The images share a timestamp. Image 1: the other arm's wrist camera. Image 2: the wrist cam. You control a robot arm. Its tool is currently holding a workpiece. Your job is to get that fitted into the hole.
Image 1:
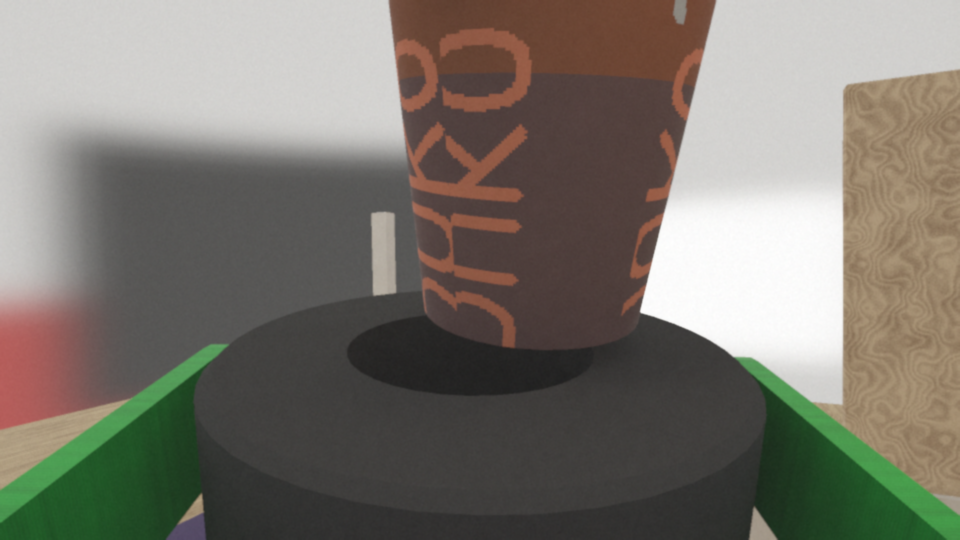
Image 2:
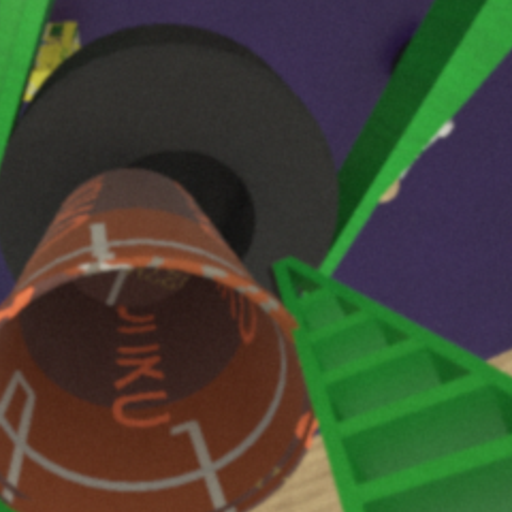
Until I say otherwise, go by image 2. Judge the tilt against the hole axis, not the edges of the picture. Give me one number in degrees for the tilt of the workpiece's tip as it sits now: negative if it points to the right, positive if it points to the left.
+2°
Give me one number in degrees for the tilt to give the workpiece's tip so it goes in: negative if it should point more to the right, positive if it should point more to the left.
-2°
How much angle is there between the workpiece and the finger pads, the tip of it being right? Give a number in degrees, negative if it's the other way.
-6
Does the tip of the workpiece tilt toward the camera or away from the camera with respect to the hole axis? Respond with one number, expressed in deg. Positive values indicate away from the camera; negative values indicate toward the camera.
4
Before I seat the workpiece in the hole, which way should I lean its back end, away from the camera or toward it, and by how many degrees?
Away from the camera, by 4 degrees.
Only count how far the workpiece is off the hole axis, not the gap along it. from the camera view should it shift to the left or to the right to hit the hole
to the right
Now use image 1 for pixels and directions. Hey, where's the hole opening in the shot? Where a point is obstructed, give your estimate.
(471, 345)
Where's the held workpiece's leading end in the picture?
(529, 307)
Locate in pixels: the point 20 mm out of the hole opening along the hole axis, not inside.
(473, 240)
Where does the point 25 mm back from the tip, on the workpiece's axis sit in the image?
(537, 179)
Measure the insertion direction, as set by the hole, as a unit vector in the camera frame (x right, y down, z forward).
[-0.02, 0.98, 0.19]
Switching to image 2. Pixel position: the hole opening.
(174, 228)
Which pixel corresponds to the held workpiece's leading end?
(129, 242)
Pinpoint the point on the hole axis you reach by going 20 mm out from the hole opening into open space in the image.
(179, 264)
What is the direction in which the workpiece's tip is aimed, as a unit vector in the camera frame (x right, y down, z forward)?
[-0.05, -0.49, 0.87]
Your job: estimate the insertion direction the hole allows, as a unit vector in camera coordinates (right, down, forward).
[-0.03, -0.55, 0.83]
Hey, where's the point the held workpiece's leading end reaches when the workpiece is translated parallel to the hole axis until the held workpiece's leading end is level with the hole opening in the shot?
(129, 232)
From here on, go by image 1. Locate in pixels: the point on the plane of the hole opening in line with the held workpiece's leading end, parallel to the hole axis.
(528, 337)
